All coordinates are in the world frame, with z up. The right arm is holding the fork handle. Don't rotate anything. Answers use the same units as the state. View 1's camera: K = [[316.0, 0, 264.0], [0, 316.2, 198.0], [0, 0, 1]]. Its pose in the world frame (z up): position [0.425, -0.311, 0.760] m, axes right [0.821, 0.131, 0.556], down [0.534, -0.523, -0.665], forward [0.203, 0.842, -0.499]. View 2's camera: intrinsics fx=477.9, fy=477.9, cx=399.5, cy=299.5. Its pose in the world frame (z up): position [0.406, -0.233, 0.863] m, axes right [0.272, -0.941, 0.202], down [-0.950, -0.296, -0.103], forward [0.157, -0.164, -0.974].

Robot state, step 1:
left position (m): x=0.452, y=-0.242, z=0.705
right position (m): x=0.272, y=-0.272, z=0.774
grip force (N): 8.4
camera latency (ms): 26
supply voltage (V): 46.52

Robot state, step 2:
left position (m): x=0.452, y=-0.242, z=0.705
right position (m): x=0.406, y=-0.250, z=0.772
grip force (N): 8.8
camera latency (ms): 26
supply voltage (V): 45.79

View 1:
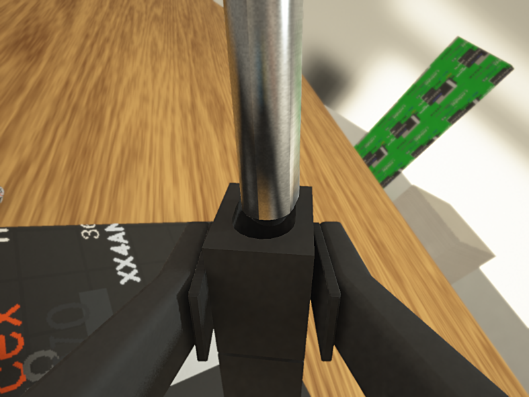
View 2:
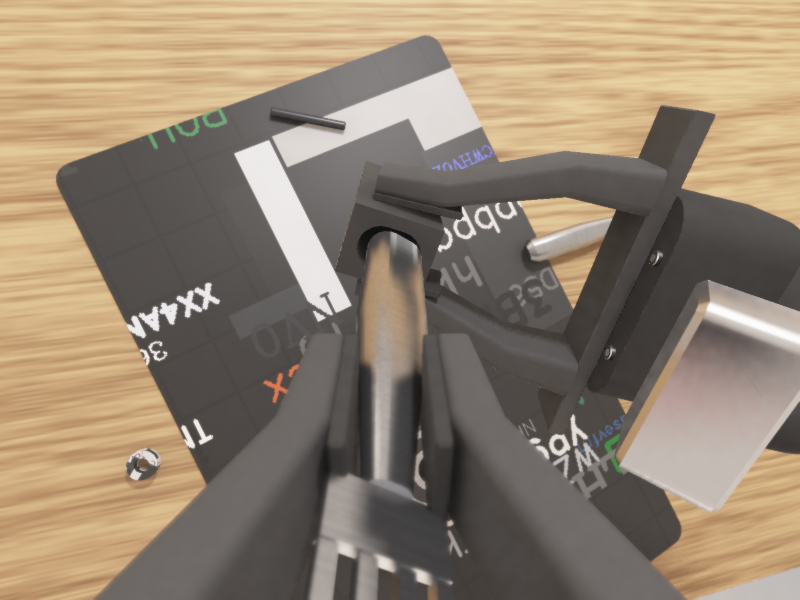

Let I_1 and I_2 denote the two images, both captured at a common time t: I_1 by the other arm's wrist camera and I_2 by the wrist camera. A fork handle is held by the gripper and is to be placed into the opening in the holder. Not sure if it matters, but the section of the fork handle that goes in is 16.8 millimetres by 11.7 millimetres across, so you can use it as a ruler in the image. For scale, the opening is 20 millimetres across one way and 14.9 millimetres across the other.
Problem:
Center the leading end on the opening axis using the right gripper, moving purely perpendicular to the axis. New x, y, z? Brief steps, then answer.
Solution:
Now at x=0.406, y=-0.250, z=0.772
Move by x=-0.001, y=0.001, z=-0.001
x: 0.406 - 0.001 = 0.405
y: -0.250 + 0.001 = -0.249
z: 0.772 - 0.001 = 0.771
Answer: x=0.405, y=-0.249, z=0.771
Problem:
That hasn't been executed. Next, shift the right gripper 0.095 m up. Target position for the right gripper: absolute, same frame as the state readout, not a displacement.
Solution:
x=0.406, y=-0.250, z=0.867
